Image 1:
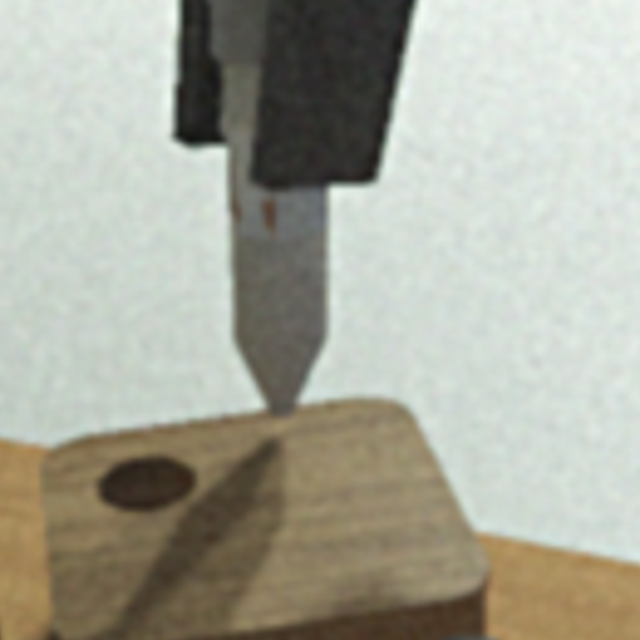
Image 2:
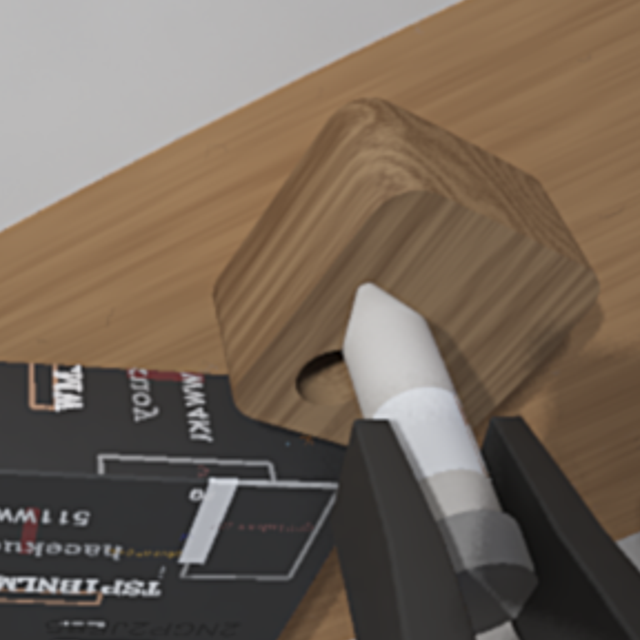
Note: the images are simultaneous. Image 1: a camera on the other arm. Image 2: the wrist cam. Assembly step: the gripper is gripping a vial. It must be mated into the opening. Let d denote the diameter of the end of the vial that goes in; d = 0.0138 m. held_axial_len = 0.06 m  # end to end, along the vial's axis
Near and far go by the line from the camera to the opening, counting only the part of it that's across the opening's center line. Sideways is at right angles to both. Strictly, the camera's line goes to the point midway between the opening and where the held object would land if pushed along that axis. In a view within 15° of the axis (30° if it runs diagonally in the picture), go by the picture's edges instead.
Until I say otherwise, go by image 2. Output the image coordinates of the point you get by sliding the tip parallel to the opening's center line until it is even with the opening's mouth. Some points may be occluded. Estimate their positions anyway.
(363, 280)

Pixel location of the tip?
(367, 292)

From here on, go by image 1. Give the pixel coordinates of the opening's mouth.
(146, 483)

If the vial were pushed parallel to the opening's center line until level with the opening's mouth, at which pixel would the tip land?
(282, 430)

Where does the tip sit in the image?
(281, 414)

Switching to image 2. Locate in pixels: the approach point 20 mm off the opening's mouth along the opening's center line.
(359, 465)

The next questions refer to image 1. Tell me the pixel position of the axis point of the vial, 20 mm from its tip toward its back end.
(279, 286)

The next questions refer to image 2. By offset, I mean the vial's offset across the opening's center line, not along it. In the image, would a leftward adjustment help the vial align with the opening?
Yes

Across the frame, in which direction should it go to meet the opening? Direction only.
left

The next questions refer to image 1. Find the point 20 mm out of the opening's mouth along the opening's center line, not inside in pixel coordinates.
(130, 358)

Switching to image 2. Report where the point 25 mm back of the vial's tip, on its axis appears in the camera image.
(408, 400)

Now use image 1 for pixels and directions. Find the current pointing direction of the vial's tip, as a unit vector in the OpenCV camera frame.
[0.04, 0.83, 0.56]

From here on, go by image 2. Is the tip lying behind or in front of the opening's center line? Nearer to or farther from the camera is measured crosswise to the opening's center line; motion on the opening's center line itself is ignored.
In front

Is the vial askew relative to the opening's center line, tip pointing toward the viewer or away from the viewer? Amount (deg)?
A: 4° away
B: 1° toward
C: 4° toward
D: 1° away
A

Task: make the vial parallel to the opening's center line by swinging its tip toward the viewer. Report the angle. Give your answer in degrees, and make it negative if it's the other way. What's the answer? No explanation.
+4

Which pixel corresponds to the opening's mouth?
(335, 378)
